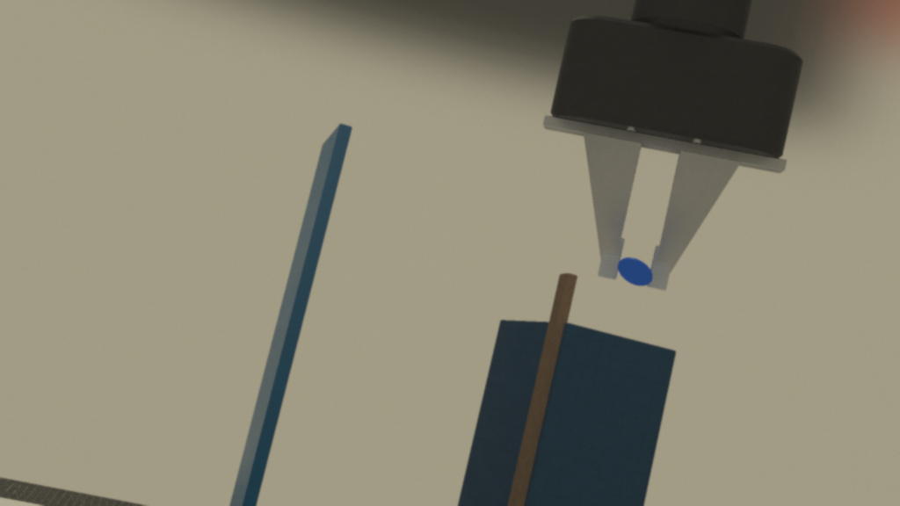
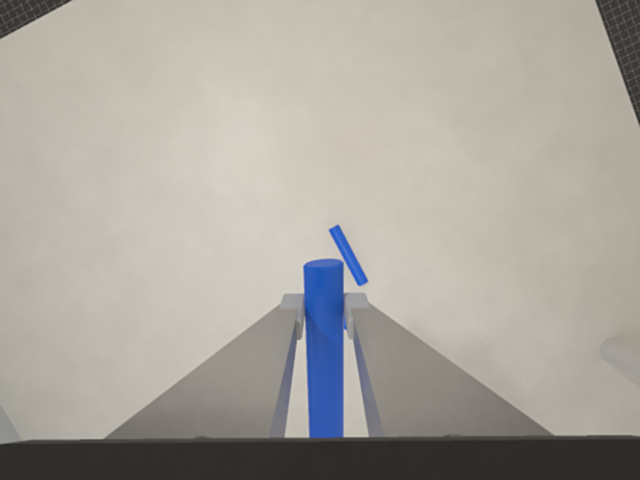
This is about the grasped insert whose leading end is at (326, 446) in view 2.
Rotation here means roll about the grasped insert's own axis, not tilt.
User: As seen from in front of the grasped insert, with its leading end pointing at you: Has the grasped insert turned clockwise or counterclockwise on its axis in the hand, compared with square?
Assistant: clockwise
